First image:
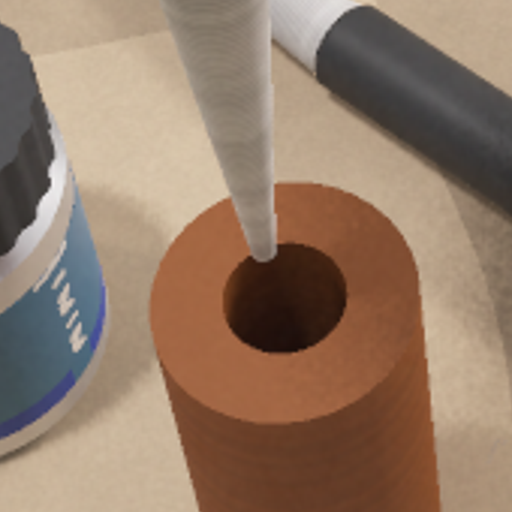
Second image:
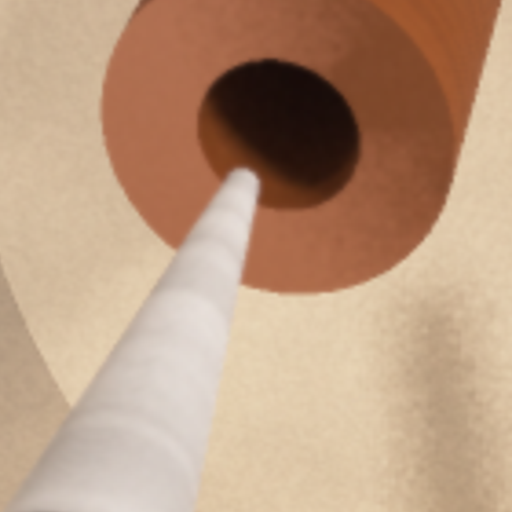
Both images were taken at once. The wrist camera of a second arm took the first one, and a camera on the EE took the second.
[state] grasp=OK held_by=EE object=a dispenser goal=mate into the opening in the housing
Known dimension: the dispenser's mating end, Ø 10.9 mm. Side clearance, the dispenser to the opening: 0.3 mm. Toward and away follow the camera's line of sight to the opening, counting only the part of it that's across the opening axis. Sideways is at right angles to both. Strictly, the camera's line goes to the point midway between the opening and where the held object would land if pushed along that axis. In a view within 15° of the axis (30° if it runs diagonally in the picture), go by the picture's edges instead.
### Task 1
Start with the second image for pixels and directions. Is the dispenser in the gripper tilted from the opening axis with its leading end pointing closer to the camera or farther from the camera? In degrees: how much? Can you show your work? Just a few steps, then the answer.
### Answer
If it were straight, the dispenser would be seen about 28° from end-on
It's seen about 28° from end-on
Its rear end leans 28 - 28 = 0°
Answer: 0 degrees
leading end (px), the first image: x=263, y=251
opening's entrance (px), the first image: x=284, y=297
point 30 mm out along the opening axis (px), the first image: x=250, y=107
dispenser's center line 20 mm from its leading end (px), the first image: x=239, y=121
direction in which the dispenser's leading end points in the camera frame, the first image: [0.05, 0.70, 0.72]
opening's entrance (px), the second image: x=279, y=136
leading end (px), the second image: x=242, y=183
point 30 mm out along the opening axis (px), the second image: x=197, y=339
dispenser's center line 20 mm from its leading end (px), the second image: x=185, y=322
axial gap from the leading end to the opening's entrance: 7.8 mm
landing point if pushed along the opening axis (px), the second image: x=262, y=135
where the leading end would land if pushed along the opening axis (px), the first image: x=272, y=296
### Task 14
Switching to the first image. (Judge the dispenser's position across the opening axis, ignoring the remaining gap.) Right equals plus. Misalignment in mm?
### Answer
-1.1 mm
